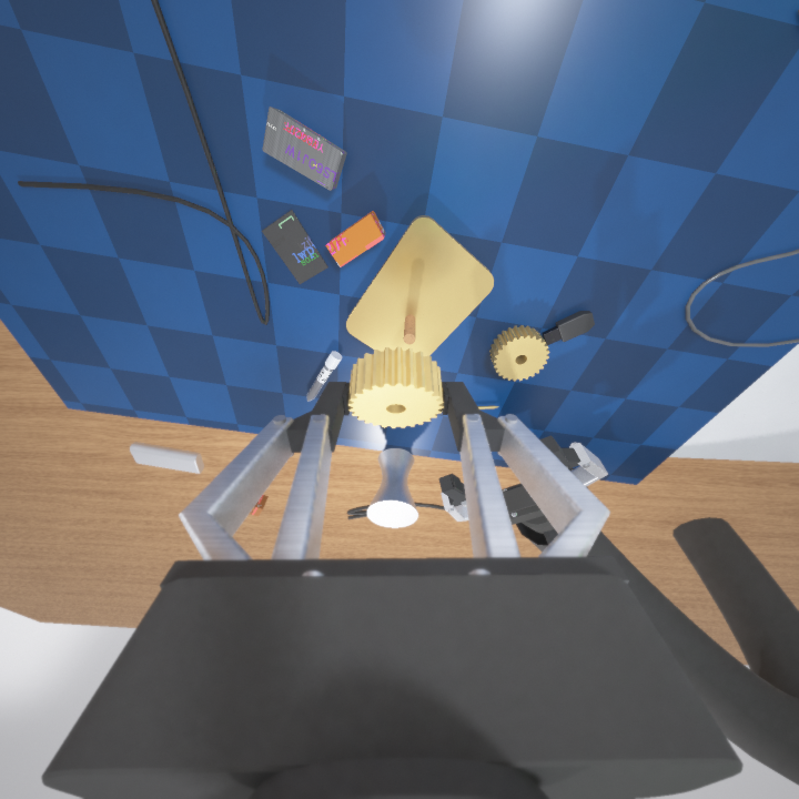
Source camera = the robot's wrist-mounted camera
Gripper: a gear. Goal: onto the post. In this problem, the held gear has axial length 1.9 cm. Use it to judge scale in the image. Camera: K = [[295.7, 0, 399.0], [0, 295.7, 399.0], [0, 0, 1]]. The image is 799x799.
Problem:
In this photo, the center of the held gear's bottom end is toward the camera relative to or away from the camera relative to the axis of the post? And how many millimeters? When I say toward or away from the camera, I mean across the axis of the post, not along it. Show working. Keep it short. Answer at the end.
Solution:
Leading end at (395, 375), post at (409, 339)
Gap along the axis ≈ 71.1 mm
Pushed straight on, it lands at (401, 316)
Its miss has a component of 22.1 px toward the camera
Scale that way ≈ 1.3 px/mm
Offset = 22.1 / 1.3 = 17.0 mm
Answer: toward, 17.0 mm
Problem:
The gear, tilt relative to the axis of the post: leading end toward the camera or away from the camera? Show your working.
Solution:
If it were straight, the gear would be seen about 35° from end-on
It's seen about 56° from end-on
Its tail end leans 56 - 35 = 21° away from the camera, so its leading end points toward the camera
Answer: toward
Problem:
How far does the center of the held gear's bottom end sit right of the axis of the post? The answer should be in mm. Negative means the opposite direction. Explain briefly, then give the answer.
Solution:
Leading end at (395, 375), post at (409, 339)
Gap along the axis ≈ 71.1 mm
Pushed straight on, it lands at (401, 316)
Its miss has a component of 9.4 px left
Scale that way ≈ 1.41 px/mm
Offset = 9.4 / 1.41 = 6.7 mm
Answer: -6.7
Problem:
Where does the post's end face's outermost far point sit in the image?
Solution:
(409, 344)
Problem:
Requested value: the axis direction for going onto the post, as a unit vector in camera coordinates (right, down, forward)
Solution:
[0.04, -0.64, 0.77]
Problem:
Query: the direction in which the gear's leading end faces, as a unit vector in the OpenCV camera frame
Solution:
[-0.01, -0.87, 0.49]
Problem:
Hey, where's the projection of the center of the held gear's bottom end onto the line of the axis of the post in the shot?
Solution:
(407, 401)
